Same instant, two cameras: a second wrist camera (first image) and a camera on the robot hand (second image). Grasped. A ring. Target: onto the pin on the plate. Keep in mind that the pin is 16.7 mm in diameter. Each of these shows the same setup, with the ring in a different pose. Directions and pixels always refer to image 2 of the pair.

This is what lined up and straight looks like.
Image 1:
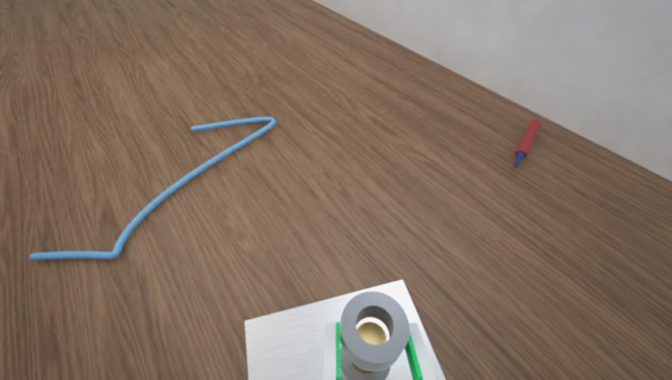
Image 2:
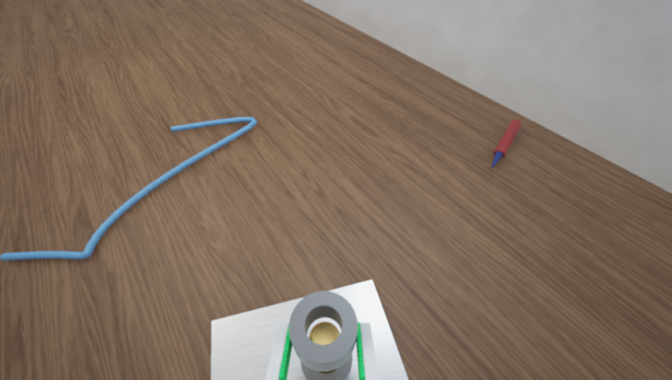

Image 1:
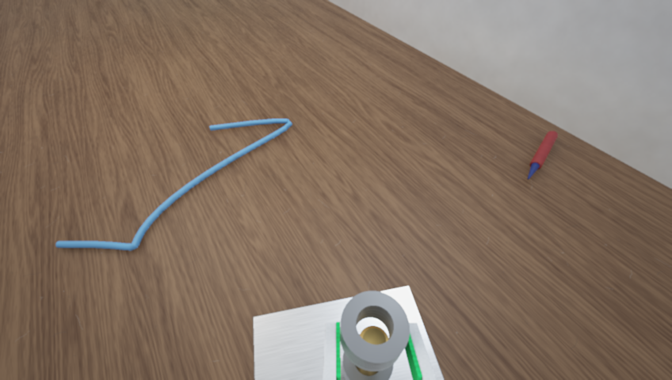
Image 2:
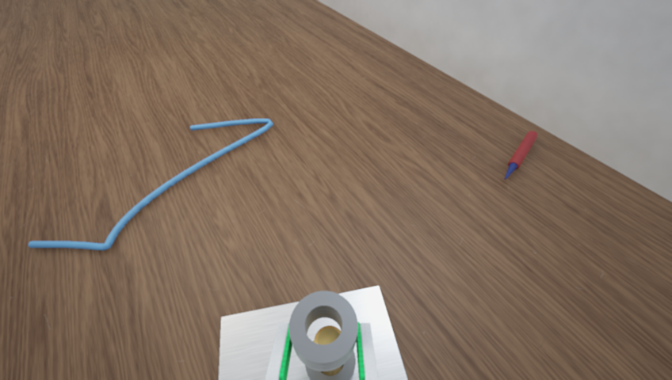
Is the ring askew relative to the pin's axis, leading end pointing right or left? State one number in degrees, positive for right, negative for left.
0

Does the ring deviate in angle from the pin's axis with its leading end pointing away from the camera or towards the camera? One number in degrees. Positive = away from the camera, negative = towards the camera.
0

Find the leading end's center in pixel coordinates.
(324,335)

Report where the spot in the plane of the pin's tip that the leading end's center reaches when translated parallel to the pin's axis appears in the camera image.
(324,340)

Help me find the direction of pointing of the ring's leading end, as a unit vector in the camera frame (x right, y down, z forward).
[-0.01, 0.66, 0.75]

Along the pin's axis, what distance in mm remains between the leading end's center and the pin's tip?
8.9 mm

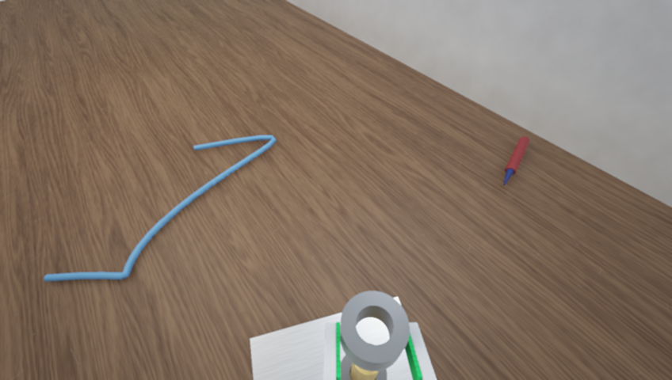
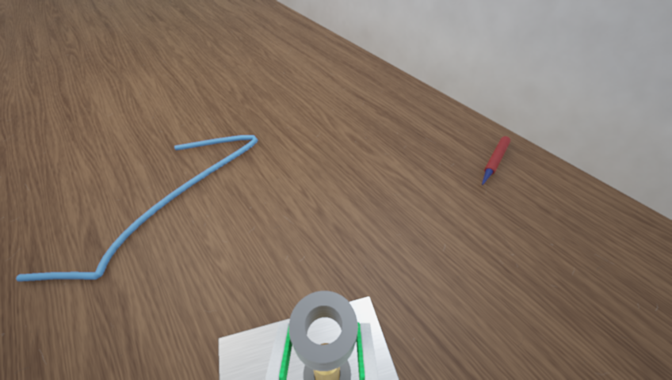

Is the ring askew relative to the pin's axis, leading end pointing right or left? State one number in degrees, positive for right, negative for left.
0

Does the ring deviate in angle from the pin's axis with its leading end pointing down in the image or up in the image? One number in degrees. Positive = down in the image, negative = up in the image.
0

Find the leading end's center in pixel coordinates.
(324,335)

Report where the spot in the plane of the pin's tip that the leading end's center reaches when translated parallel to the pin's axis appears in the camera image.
(325,349)

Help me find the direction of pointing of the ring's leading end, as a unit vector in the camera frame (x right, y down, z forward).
[0.00, 0.66, 0.75]

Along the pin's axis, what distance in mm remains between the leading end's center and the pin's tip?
26.6 mm
